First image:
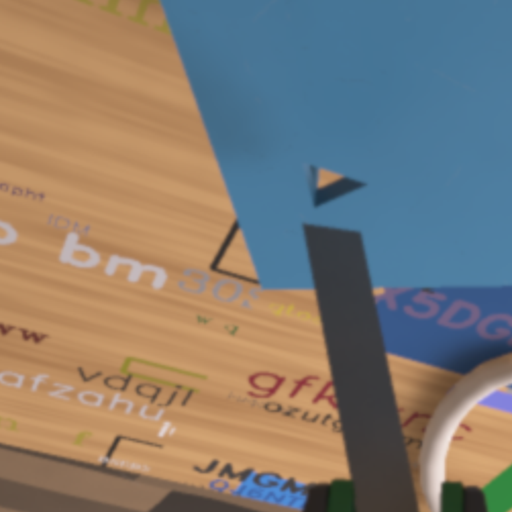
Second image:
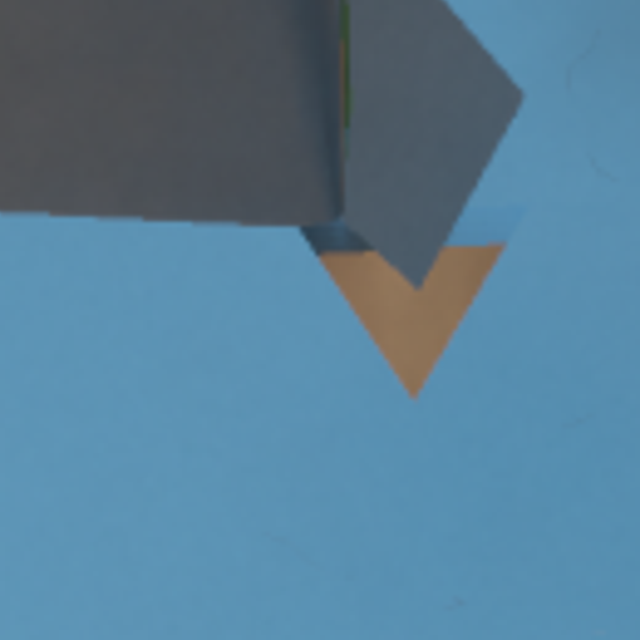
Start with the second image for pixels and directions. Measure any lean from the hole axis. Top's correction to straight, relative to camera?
10.9° away from the camera.

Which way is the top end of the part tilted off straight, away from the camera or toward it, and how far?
Toward the camera, 10.9 degrees

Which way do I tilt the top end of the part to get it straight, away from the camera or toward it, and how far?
Away from the camera, 10.9 degrees

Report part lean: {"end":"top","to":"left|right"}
{"end":"top","to":"left"}

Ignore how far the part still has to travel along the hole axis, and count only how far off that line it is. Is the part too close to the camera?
Yes.

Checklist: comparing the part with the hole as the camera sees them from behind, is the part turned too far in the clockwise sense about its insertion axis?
Yes

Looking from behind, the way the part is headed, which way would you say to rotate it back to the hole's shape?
Counterclockwise.

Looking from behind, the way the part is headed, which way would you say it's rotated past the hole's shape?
Clockwise.

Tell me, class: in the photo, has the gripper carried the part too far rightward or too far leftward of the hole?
It has carried it too far rightward.

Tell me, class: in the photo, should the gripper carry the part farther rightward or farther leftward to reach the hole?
It should carry it farther leftward.

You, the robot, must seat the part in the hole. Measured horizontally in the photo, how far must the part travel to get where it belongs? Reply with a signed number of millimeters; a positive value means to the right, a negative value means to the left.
-1.5 mm
